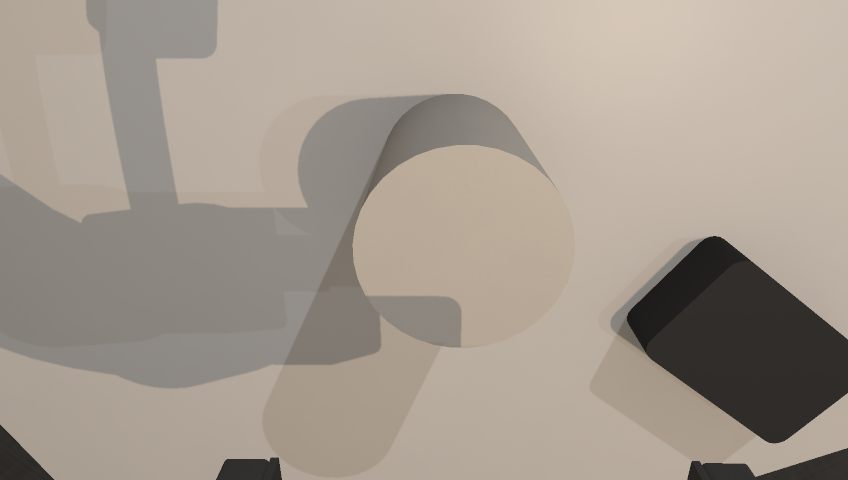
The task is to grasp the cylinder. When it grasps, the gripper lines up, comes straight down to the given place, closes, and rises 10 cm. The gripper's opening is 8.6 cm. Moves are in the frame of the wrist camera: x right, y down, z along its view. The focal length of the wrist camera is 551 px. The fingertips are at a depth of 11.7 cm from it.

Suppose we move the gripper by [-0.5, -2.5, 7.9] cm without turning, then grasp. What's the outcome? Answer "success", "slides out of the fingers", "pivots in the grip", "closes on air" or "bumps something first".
closes on air

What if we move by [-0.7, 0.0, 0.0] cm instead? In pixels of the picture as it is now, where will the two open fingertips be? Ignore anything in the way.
[250, 473] and [654, 477]

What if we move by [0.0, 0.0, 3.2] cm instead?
[312, 423] and [629, 425]

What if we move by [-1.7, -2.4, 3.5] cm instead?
[251, 332] and [563, 333]

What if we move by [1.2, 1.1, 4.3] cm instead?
[360, 447] and [656, 449]

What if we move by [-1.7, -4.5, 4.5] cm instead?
[262, 255] and [554, 256]
